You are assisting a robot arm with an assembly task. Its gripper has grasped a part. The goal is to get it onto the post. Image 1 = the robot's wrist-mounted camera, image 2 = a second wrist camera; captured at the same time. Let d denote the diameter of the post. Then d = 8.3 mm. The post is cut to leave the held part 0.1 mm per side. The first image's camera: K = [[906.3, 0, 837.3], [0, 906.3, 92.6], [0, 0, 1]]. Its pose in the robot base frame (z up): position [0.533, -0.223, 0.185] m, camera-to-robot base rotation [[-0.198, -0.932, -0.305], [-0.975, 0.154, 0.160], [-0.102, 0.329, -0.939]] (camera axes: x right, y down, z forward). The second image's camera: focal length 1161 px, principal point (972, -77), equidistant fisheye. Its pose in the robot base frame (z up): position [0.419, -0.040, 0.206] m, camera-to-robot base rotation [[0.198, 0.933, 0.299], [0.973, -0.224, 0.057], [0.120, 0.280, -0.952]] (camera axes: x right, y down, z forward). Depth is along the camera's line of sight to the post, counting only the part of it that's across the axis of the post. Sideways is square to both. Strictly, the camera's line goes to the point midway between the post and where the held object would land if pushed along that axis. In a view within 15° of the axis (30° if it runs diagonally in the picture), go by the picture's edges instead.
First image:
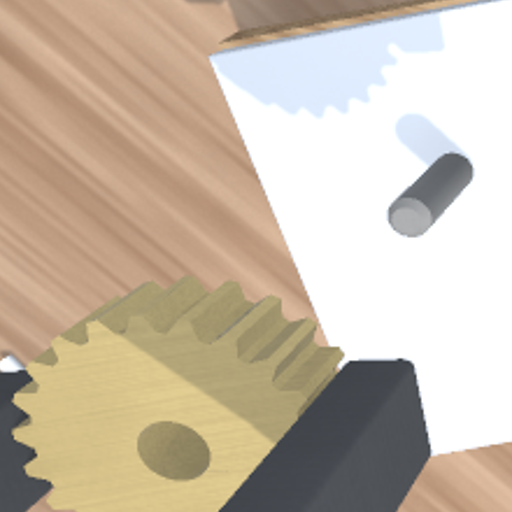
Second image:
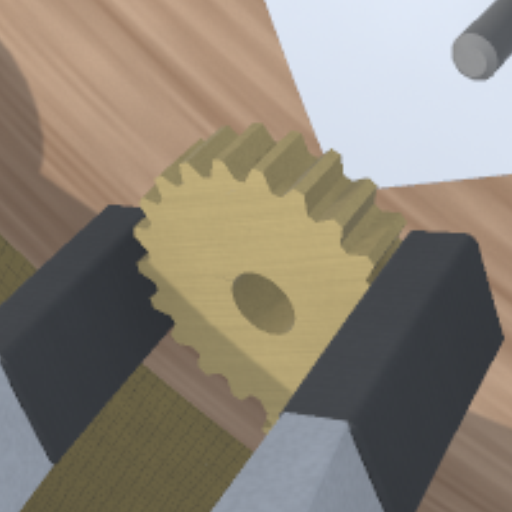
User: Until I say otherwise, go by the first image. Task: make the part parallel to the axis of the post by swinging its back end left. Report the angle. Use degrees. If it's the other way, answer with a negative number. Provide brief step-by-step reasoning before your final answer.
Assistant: Leading end at (221, 404)
10 mm back along its center line: (168, 457)
If it were straight, that would be at (170, 457)
The difference has a component of 1.5 px left
At about 8.79 px/mm, that's 1.5 / 8.79 = 0.2 mm
Its back end leans asin(0.2 / 10) = 1° that way, so its leading end points right
Answer: -1
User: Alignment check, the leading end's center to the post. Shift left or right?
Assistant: right
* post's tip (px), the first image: (406, 220)
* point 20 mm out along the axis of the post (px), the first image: (356, 273)
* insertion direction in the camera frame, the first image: [-0.03, -0.31, 0.95]
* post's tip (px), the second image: (470, 61)
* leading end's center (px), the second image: (297, 261)
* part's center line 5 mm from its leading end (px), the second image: (278, 284)
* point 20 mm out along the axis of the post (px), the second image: (417, 117)
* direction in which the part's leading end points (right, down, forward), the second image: [-0.01, -0.31, 0.95]
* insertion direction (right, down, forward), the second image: [0.01, -0.31, 0.95]
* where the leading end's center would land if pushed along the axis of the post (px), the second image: (472, 67)
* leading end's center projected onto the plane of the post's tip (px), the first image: (404, 215)
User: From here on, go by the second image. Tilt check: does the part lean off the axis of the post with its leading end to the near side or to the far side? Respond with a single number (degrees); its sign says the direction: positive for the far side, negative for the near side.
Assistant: 1
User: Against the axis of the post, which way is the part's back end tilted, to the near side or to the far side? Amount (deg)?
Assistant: near side, 1°
